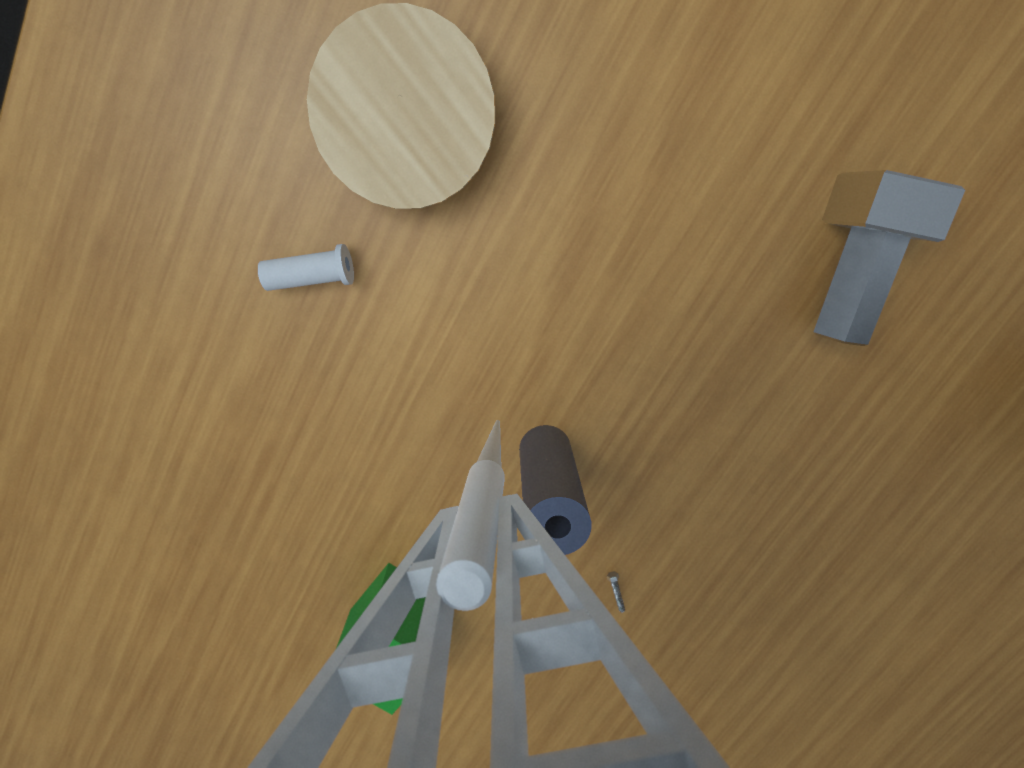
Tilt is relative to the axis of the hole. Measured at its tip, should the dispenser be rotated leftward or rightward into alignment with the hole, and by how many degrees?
Leftward, 2°

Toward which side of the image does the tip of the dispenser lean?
Right

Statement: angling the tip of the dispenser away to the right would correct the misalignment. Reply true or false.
false

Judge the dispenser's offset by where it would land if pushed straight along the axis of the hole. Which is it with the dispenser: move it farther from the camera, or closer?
Move it farther from the camera, 38.2 mm.

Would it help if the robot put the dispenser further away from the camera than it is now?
Yes

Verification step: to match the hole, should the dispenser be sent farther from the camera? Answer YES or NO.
YES

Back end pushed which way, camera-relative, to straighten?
Away from the camera.

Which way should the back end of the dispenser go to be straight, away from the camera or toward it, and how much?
Away from the camera, 7 degrees.

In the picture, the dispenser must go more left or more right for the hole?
More right
